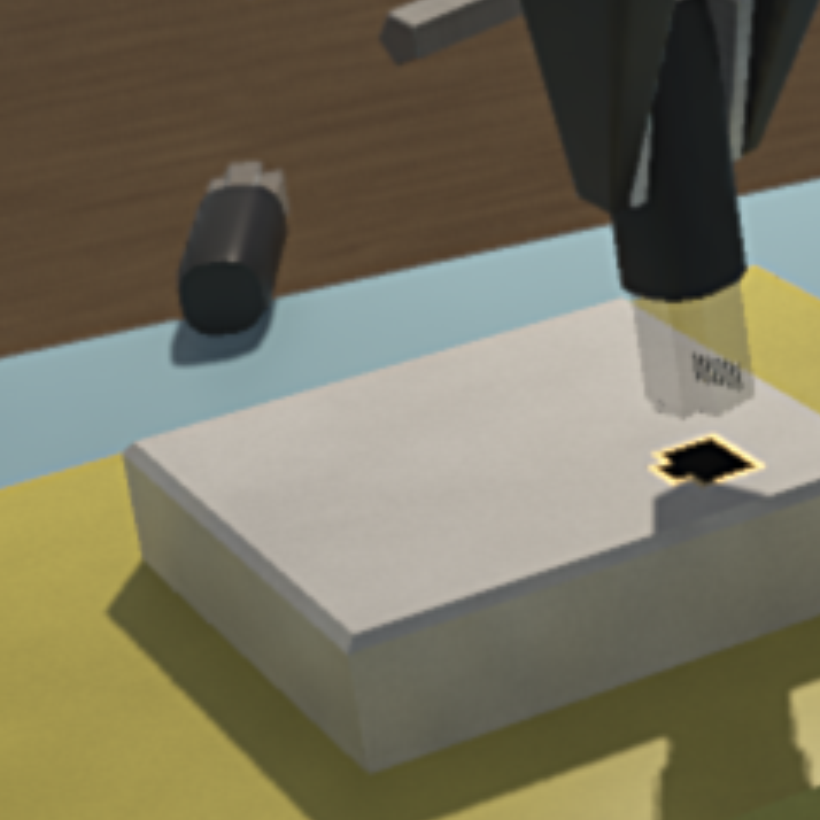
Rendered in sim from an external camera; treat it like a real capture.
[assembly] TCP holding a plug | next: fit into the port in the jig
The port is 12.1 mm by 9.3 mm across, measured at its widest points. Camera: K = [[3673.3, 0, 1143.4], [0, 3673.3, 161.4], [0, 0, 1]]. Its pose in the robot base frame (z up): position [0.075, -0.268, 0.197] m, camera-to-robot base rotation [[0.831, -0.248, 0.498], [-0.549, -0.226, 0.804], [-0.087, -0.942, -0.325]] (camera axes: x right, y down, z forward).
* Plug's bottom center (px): (700, 399)
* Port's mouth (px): (708, 460)
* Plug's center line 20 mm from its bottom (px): (679, 241)
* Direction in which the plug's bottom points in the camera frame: [0.09, 0.94, 0.33]
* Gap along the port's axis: 8 mm
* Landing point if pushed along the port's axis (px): (709, 463)
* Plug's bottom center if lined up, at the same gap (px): (699, 396)
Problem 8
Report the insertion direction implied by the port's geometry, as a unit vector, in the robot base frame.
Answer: [0.00, 0.00, -1.00]
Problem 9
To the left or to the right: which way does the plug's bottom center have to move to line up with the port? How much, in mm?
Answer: 0 mm
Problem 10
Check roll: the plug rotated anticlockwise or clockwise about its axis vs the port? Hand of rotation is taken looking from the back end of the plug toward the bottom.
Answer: Anticlockwise
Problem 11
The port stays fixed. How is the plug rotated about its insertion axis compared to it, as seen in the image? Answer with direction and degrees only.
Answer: counterclockwise 20 degrees
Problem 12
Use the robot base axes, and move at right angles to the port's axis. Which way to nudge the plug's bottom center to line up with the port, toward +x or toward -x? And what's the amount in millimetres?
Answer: 0 mm
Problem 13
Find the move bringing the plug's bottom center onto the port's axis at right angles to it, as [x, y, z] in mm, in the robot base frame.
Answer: [0.2, 0.9, 0.0]
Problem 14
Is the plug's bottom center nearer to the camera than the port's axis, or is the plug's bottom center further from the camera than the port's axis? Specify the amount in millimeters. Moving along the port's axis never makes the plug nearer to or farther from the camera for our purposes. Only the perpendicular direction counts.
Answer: 1 mm nearer
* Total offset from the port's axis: 1 mm
